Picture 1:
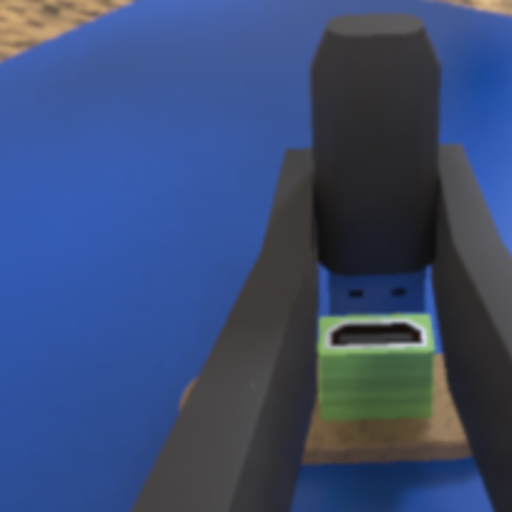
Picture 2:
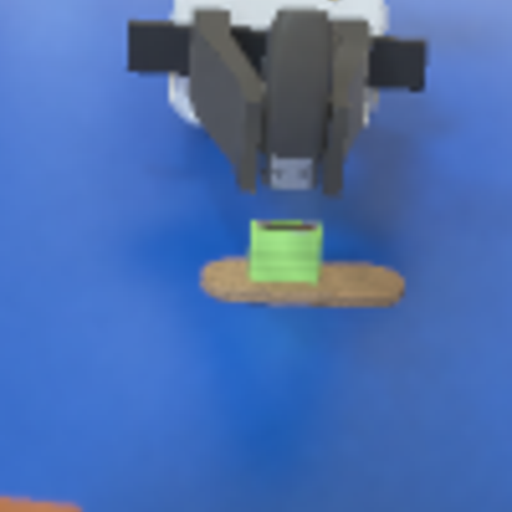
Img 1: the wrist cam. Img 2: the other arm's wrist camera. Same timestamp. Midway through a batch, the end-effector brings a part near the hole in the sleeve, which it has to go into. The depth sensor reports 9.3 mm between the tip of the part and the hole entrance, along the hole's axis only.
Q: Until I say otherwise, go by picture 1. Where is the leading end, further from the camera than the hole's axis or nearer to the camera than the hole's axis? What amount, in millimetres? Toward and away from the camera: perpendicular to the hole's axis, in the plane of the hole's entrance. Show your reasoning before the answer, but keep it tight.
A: Picture 1: leading end at (376, 305), hole at (375, 333)
Picture 2: leading end at (288, 186), hole at (286, 226)
Let g be the gap along the axis, d the offset away from picture 1's camera, and s the offset to the right in picture 1
s ≈ 0.1 mm
In picture 1 it looks 4.0 mm out along the axis: 0.74 g + 0.67 d = 4.0
In picture 2 it looks 10.3 mm out along the axis: 0.92 g - 0.38 d - 0.01 s = 10.3
Solving: g = 9.4 mm, d = -4.4 mm
Answer: Nearer, 4.4 mm
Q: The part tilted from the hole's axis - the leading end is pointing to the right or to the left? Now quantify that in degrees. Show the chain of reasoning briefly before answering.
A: Leading end at (376, 305)
30 mm back along its center line: (375, 130)
If it were straight, that would be at (377, 128)
The difference has a component of 2.0 px to the left
At about 7.41 px/mm, that's 2.0 / 7.41 = 0.3 mm
Its tail end leans asin(0.3 / 30) = 1° that way, so its leading end points to the right
Answer: Right, 1 deg
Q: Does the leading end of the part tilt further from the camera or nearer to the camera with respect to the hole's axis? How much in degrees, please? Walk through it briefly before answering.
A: If it were straight, the part would be seen about 50° from end-on
It's seen about 49° from end-on
Its tail end leans 50 - 49 = 1° nearer to the camera, so its leading end points further from the camera
Answer: Further, 1 deg
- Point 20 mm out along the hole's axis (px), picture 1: (376, 227)
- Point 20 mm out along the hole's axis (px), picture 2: (292, 152)
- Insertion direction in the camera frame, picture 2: [-0.08, 0.96, 0.28]
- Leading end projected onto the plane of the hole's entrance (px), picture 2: (286, 220)
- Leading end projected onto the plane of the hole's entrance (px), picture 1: (376, 354)
